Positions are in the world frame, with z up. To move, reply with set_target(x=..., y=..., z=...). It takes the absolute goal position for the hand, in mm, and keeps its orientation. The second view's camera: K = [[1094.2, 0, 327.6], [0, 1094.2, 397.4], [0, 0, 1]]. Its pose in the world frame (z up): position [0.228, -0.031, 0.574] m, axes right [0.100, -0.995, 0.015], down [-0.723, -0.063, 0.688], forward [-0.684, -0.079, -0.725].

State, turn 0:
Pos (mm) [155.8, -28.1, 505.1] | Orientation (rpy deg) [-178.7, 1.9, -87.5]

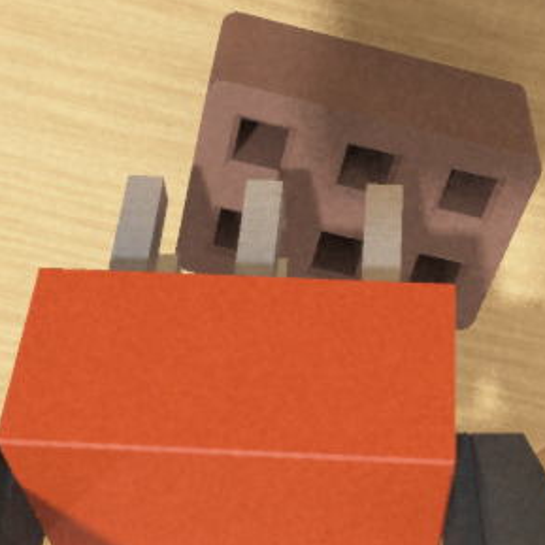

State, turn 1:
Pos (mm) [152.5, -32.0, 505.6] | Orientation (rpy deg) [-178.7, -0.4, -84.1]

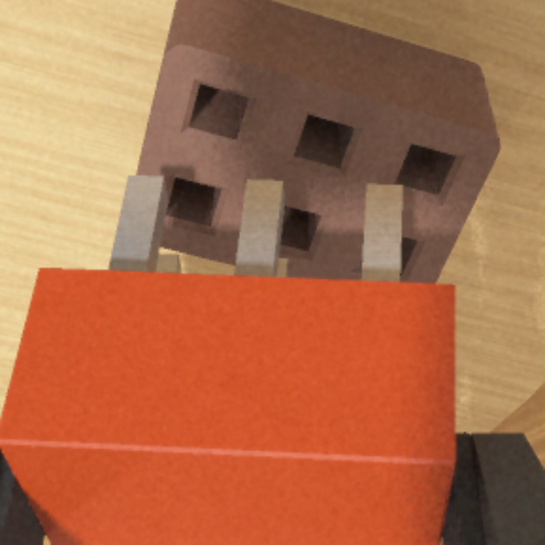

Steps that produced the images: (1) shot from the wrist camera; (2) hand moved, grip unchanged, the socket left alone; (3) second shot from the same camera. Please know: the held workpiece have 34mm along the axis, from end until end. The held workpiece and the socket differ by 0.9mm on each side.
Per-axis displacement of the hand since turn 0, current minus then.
[-3.3, -3.9, 0.5]

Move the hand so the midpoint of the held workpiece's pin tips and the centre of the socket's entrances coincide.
set_target(x=151.5, y=-36.2, z=495.4)
